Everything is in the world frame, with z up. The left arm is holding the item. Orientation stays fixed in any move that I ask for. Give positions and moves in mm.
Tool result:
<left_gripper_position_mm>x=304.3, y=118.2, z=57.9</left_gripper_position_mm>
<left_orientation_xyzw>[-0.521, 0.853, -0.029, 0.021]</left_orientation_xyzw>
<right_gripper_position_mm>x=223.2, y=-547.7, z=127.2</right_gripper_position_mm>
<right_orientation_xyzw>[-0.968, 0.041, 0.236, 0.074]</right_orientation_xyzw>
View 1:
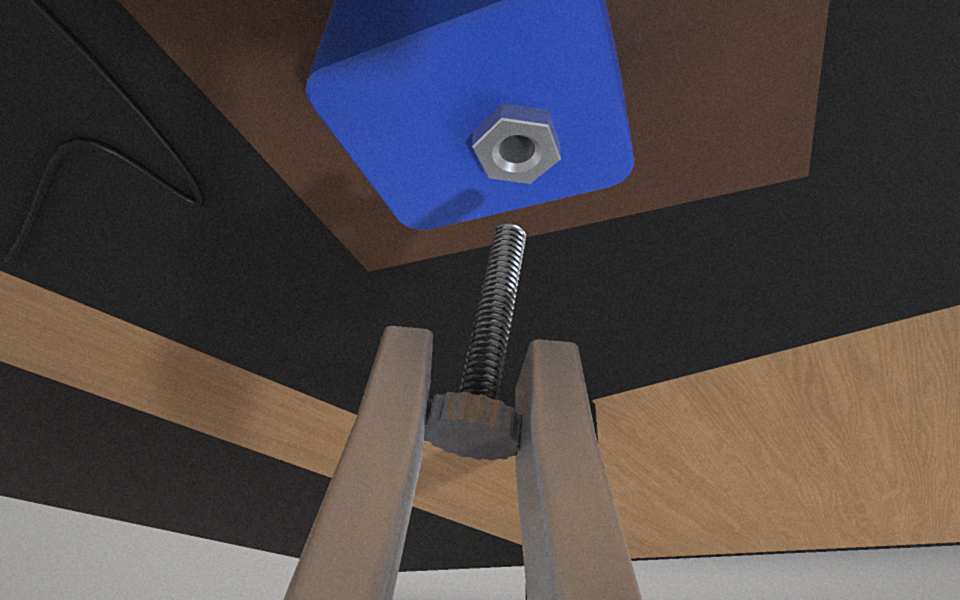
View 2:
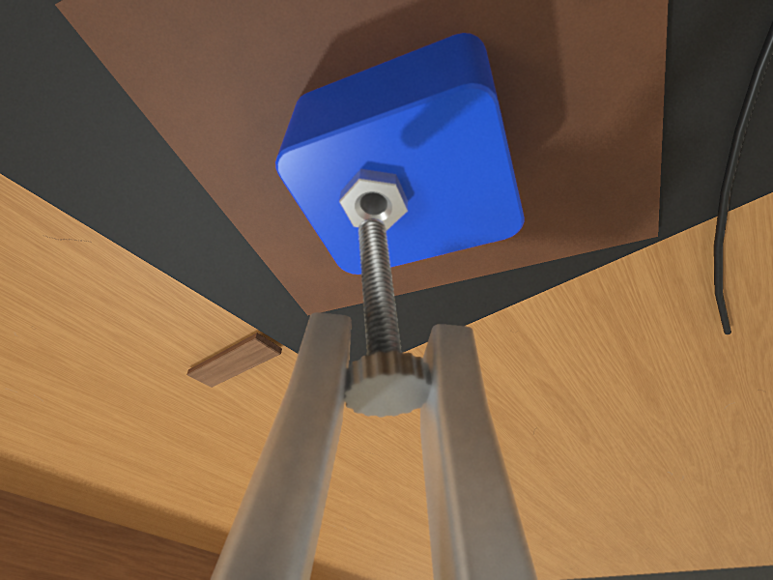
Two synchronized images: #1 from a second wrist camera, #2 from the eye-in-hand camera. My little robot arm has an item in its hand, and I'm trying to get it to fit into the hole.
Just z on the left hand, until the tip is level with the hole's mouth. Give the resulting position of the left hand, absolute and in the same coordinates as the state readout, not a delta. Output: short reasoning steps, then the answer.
Now at x=304.3, y=118.2, z=57.9
Move by x=0.0, y=0.0, z=-19.2
x: 304.3 + 0.0 = 304.3
y: 118.2 + 0.0 = 118.2
z: 57.9 - 19.2 = 38.7
So: x=304.3, y=118.2, z=38.7
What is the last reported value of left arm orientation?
[-0.521, 0.853, -0.029, 0.021]
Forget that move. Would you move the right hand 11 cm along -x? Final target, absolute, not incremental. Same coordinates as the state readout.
x=113.2, y=-547.7, z=127.2
